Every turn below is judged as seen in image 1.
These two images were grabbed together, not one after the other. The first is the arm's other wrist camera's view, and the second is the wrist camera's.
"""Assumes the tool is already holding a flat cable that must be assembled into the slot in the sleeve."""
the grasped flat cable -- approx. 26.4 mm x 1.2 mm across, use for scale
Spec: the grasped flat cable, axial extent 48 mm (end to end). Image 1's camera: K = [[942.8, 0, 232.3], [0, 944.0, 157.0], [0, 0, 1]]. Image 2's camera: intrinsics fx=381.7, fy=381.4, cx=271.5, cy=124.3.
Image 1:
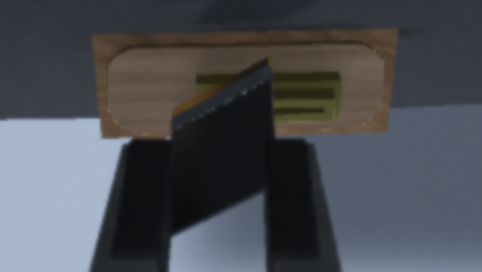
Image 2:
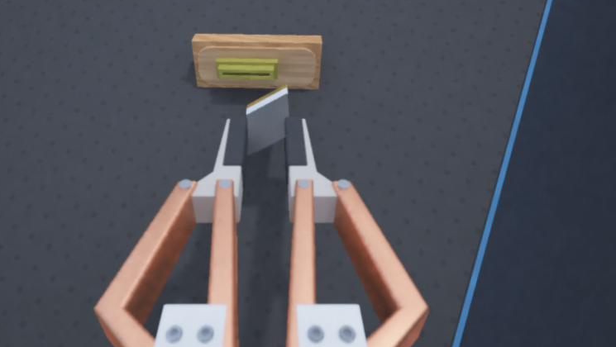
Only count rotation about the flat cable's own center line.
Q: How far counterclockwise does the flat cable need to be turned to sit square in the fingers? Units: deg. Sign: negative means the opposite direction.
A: -31.9
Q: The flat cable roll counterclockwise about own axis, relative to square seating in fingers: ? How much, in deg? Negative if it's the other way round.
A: +31.9
